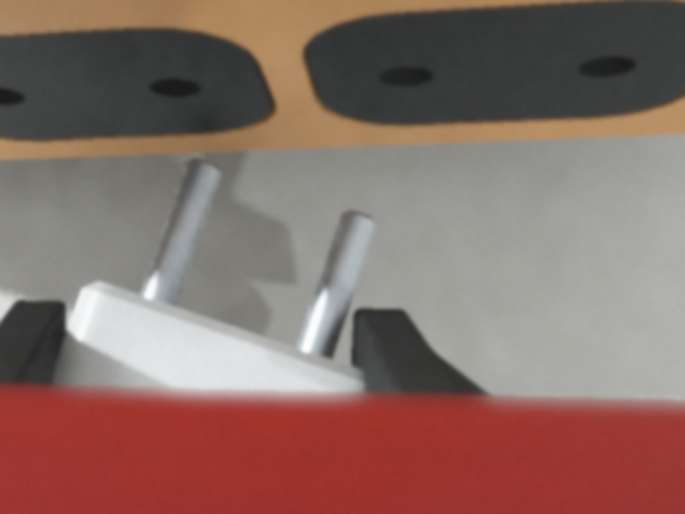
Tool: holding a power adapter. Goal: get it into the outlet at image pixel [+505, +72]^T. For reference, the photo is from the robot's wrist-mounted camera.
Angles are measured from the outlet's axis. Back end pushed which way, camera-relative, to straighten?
Toward the camera.
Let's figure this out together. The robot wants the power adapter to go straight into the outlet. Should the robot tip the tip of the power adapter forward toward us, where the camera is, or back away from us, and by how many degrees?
Back away from us, 2 degrees.
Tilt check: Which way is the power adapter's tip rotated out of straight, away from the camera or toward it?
The tip is rotated 2° toward the camera.
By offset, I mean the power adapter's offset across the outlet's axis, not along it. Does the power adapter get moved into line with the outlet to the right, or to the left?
right
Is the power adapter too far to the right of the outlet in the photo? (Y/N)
N
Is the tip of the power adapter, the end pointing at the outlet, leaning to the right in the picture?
Yes
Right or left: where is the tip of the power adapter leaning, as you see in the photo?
right
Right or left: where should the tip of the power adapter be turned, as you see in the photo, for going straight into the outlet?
left
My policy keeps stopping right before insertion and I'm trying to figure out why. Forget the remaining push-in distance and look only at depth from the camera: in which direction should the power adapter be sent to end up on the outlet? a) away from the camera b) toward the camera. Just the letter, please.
b
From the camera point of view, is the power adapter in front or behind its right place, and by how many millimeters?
Behind, 20.9 mm
